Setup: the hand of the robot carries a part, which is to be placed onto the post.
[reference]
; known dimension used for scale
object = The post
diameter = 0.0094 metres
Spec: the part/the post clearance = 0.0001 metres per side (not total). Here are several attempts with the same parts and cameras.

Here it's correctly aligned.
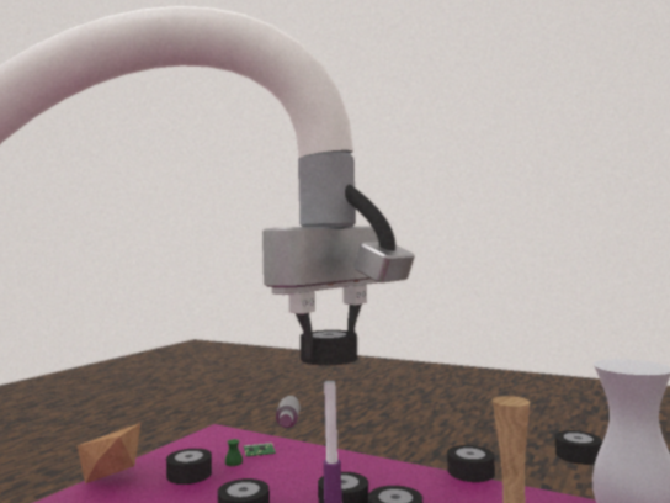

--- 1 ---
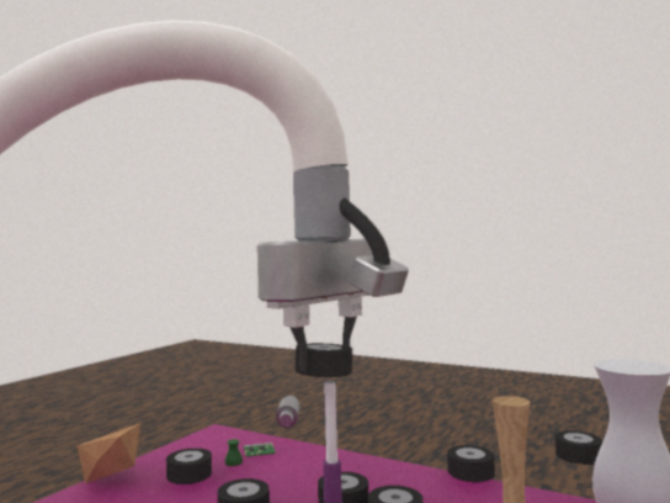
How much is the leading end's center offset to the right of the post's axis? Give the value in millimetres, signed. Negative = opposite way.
-5.4
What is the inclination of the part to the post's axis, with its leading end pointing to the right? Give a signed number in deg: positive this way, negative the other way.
-4
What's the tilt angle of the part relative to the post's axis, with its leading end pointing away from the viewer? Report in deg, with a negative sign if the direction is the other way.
-3
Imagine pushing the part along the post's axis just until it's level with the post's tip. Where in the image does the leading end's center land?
(323, 381)

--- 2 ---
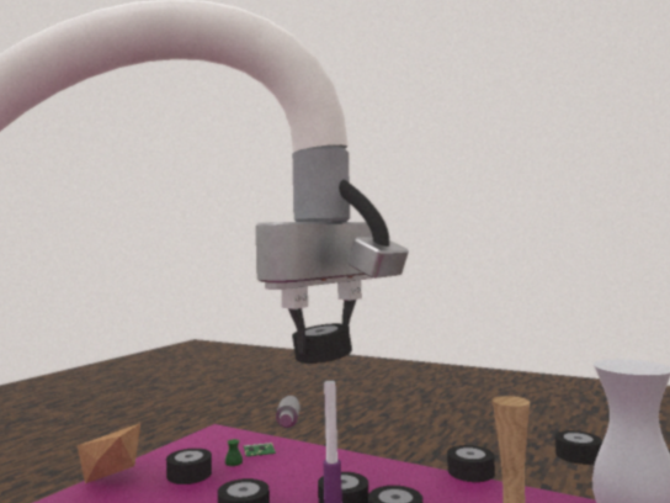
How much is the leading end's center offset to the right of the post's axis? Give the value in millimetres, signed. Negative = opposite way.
-4.3
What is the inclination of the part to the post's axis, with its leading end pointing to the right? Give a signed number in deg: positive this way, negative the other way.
8
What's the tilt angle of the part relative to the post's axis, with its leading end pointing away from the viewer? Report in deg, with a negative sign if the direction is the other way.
3
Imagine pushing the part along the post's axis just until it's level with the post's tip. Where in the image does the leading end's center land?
(324, 382)

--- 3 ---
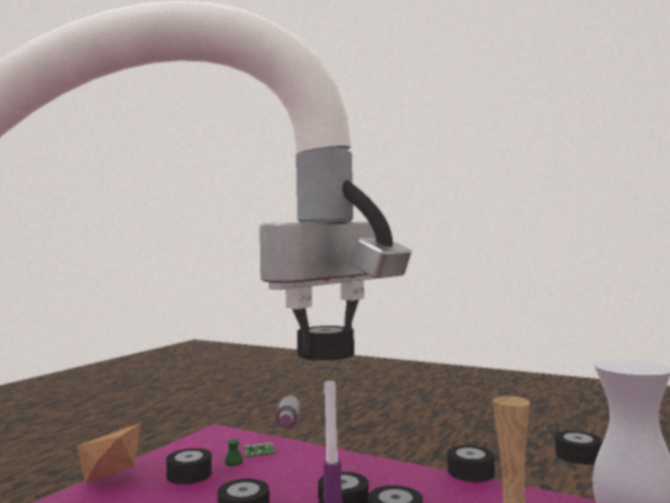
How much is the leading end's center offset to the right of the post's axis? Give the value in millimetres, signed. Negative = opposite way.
-2.7
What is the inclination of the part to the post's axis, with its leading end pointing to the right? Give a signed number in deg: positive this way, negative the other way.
0
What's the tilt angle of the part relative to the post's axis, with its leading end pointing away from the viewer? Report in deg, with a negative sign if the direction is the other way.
0
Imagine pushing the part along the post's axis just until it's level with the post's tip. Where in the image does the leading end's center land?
(326, 382)

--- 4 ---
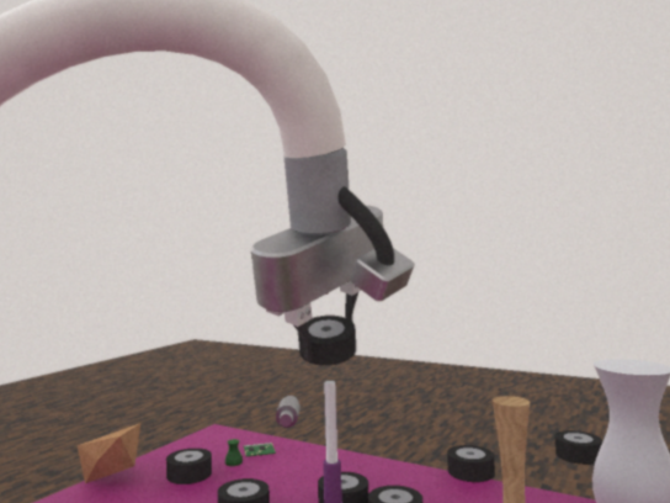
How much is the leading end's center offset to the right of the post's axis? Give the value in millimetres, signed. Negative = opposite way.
-0.8
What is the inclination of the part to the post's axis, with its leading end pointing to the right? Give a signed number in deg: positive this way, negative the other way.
3
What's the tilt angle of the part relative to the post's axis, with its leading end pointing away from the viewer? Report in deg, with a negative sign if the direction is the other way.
19
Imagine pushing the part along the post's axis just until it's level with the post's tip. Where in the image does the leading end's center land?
(328, 381)

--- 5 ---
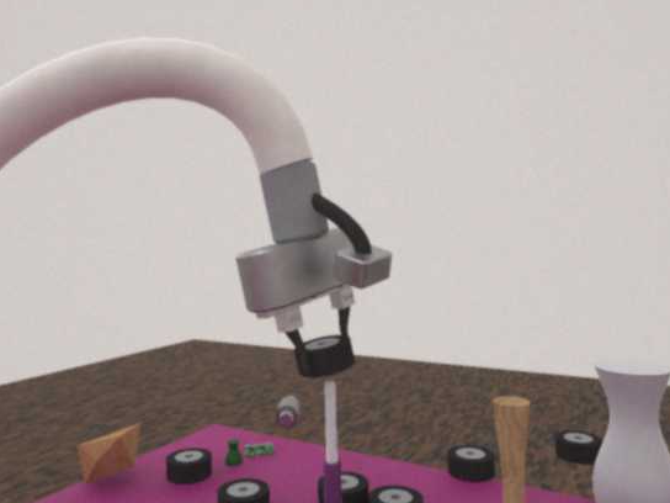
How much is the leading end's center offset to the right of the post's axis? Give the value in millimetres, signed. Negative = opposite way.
-2.0
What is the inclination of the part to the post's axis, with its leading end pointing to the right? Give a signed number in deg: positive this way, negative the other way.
10
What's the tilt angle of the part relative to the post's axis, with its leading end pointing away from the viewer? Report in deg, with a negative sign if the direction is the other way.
4
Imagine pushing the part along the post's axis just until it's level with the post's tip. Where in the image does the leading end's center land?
(327, 382)

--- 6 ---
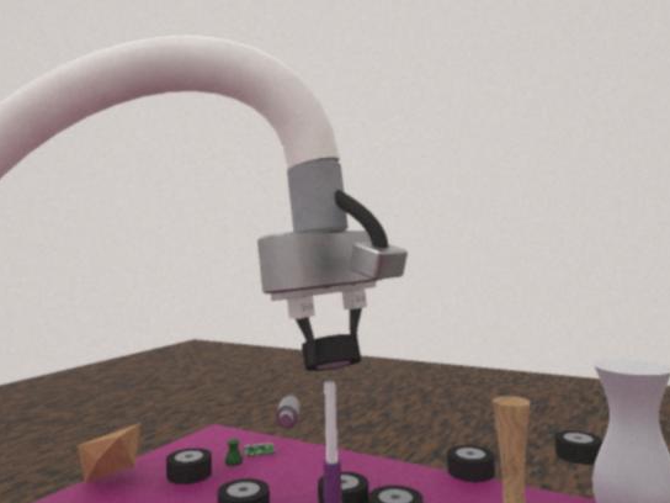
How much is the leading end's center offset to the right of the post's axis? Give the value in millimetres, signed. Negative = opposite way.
3.6
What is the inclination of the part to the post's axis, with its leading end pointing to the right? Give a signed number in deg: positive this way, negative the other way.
8
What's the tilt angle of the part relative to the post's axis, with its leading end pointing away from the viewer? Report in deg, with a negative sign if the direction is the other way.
-21
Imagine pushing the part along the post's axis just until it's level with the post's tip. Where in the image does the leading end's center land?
(333, 381)

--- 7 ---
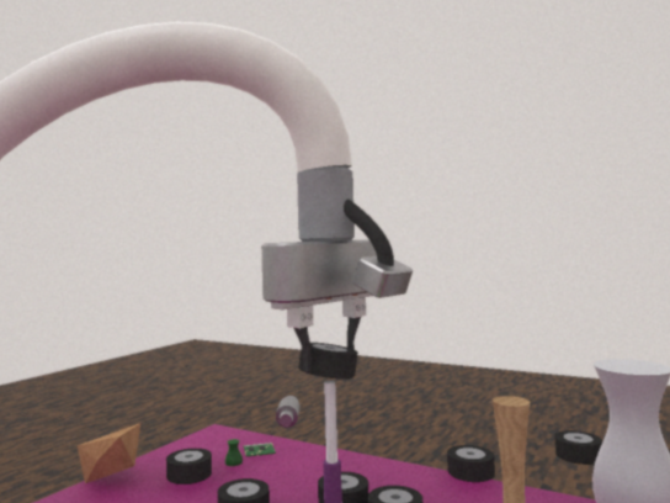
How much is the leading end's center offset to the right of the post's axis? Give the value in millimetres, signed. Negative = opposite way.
-2.8
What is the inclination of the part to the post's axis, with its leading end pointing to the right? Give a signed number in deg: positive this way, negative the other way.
-10
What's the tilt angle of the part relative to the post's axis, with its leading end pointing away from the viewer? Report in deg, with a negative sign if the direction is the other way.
-3
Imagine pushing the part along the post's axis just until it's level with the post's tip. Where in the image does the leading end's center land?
(326, 381)
